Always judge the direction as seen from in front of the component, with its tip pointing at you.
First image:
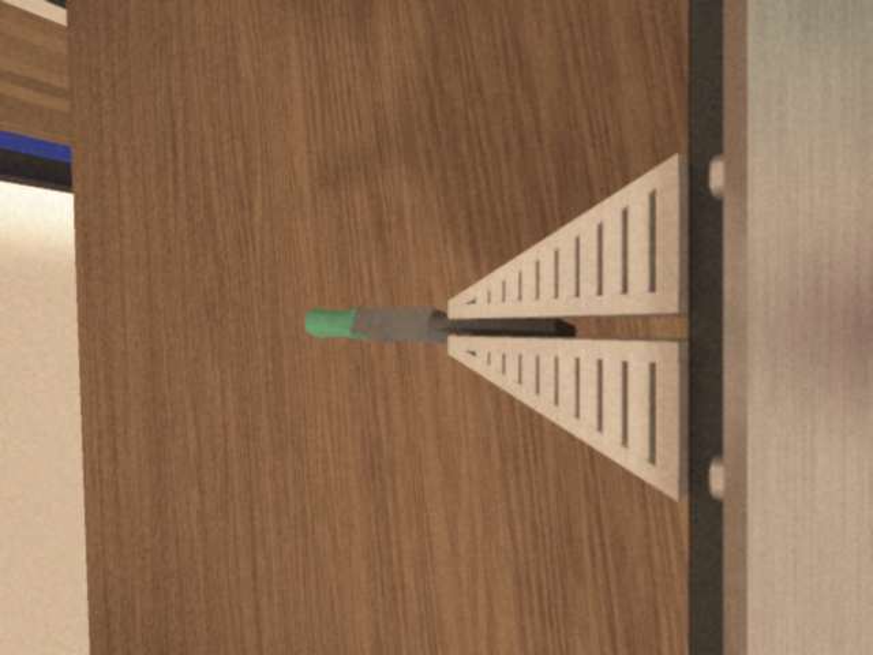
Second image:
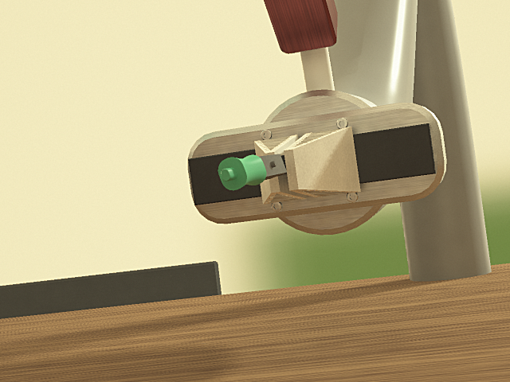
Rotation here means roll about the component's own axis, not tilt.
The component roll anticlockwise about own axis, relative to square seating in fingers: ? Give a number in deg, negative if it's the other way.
13.5

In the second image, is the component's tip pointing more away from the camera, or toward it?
toward

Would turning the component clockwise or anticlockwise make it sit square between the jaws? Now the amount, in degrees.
clockwise, 13.5°
